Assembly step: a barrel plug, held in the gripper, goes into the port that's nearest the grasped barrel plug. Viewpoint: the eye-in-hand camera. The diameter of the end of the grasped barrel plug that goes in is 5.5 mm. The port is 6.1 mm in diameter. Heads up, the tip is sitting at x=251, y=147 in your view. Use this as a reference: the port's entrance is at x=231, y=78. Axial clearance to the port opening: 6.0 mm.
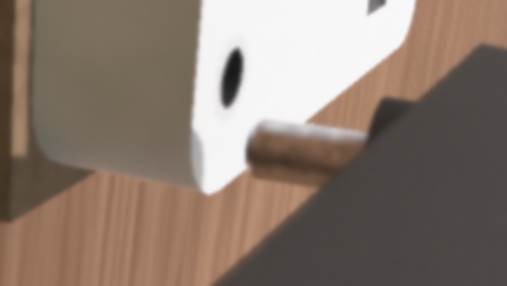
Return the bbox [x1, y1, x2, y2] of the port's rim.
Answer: [219, 46, 243, 109]

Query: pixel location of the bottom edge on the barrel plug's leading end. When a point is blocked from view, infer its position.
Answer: x=248, y=168

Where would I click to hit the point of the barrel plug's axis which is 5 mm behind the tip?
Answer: x=308, y=155

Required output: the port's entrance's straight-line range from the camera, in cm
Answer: 11.0 cm

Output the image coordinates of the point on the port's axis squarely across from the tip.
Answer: x=292, y=90

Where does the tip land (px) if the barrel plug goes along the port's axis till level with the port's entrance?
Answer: x=184, y=133

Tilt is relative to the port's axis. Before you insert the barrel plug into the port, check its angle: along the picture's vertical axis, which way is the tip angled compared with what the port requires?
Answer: Down

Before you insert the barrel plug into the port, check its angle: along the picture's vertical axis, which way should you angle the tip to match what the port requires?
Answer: Up

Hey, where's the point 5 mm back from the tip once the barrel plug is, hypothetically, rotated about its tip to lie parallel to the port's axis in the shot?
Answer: x=307, y=158

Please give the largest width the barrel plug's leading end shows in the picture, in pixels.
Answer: 43

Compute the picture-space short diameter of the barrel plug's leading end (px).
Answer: 14

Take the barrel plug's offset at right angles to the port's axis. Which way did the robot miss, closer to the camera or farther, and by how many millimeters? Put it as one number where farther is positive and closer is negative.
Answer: -9.0 mm

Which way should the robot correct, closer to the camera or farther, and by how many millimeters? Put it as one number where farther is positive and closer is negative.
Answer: +9.0 mm
